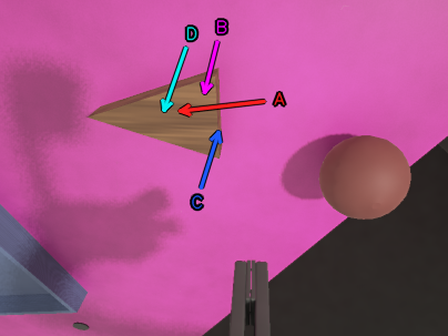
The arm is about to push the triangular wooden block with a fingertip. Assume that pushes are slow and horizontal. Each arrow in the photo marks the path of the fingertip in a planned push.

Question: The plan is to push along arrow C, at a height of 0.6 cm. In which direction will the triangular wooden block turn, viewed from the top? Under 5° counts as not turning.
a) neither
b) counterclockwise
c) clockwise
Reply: b
